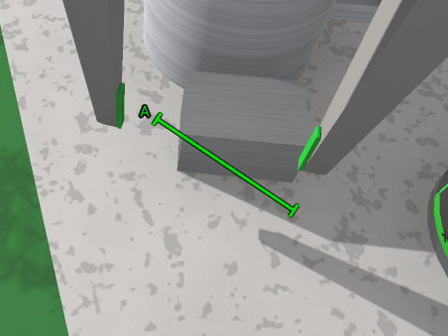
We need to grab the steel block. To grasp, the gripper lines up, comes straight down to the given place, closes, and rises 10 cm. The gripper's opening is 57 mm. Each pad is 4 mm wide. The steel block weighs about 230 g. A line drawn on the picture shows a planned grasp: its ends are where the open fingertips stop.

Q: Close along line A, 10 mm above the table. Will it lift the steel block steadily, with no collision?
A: No
